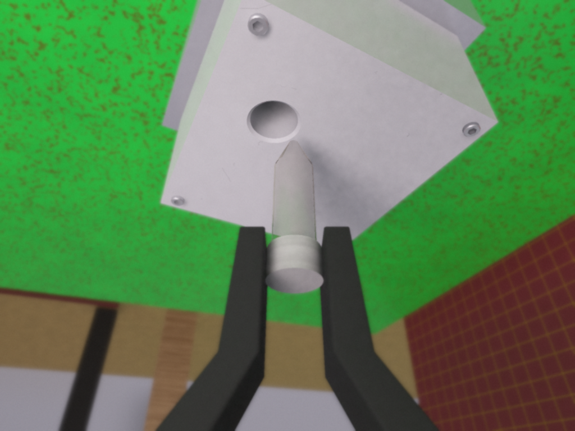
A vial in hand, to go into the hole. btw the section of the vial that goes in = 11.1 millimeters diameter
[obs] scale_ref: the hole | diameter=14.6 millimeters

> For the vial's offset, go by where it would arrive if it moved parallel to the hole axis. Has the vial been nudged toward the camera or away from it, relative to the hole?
Away from it

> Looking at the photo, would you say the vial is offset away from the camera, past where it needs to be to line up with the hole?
Yes

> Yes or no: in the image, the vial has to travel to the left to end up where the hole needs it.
Yes
